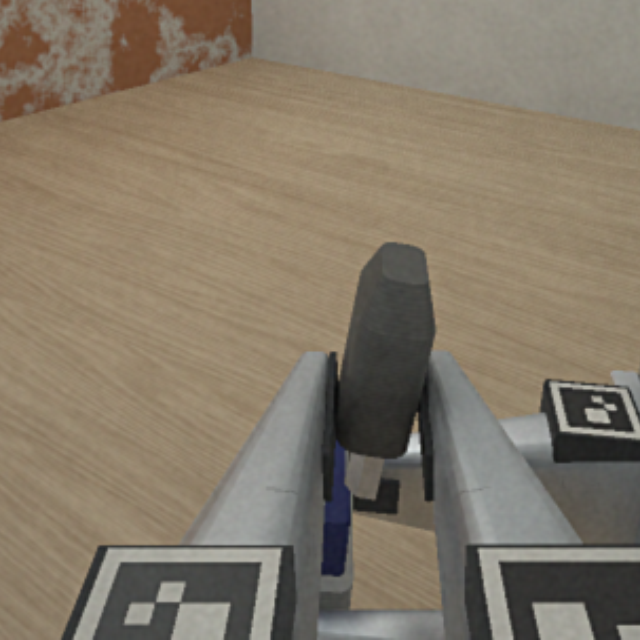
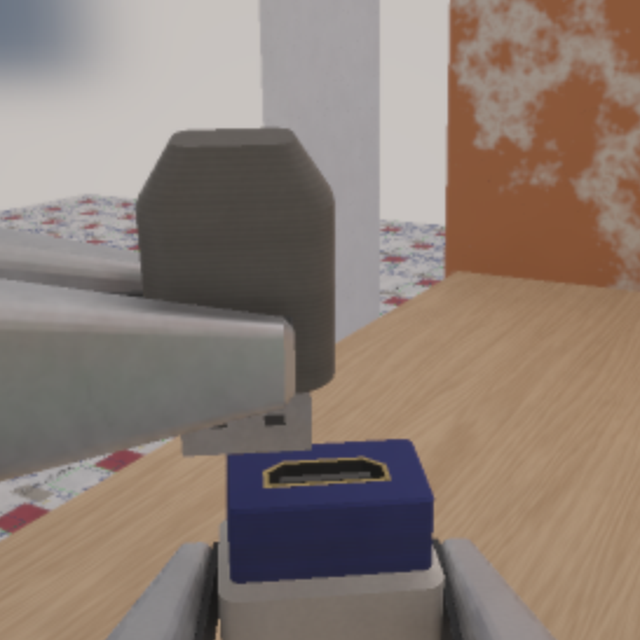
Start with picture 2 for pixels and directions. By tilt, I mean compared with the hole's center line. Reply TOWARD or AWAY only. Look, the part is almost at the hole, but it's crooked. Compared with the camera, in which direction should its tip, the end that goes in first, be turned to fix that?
TOWARD

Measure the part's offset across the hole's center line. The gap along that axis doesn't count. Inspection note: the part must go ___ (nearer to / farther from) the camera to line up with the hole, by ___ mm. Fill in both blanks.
Farther from, 8 mm

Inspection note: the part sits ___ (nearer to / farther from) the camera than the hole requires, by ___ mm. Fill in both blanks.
Nearer to, 8 mm

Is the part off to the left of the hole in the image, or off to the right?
It's off to the left.

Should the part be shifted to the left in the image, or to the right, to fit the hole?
It should be shifted to the right.

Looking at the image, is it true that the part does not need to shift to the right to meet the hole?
No
